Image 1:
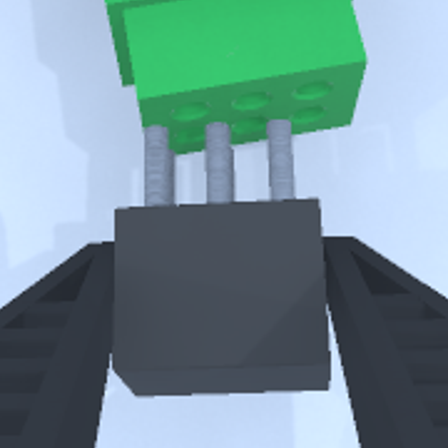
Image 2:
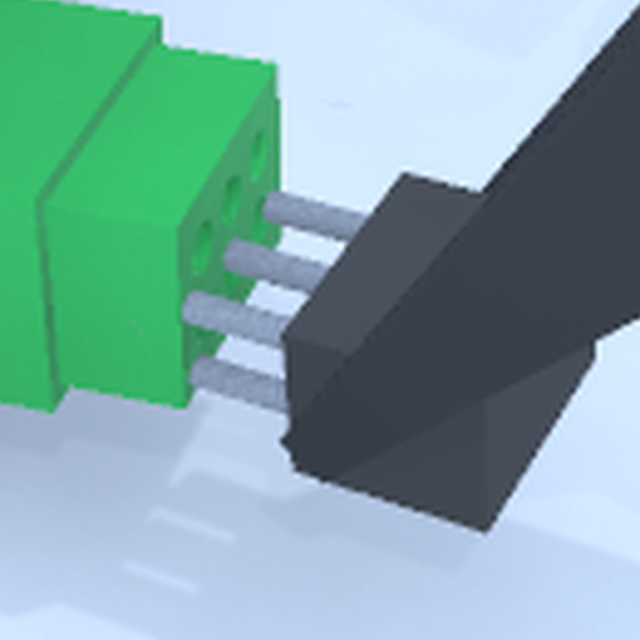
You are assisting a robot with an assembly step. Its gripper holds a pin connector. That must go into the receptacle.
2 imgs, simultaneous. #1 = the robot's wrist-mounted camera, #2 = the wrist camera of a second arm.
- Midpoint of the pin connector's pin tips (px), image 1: (219, 138)

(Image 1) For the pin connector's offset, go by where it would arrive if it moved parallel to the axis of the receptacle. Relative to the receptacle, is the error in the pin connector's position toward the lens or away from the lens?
Away from the lens
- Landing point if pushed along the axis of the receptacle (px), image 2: (217, 283)
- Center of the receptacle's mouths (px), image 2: (232, 233)
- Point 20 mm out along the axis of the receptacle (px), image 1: (282, 259)

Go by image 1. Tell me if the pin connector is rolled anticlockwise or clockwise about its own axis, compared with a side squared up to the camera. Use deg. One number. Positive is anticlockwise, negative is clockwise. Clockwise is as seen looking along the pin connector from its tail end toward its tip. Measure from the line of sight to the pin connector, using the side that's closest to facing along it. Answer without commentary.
4
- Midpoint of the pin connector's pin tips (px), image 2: (234, 287)
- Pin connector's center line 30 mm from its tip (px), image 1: (226, 368)

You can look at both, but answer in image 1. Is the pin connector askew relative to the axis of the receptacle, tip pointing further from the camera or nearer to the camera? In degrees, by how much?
Further, 1°

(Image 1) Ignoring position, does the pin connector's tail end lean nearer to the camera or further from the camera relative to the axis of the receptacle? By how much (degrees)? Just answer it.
Nearer, 1°

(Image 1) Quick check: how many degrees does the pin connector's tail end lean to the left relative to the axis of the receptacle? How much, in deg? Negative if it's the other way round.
9
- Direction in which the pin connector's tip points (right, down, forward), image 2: [-0.87, -0.26, 0.43]
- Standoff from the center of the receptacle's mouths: 2 mm
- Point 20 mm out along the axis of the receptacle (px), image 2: (434, 269)
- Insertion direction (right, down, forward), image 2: [-0.93, -0.18, 0.31]
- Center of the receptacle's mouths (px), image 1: (251, 113)
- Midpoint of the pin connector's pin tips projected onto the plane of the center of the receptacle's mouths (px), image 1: (217, 127)
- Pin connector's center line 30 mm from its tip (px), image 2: (528, 372)
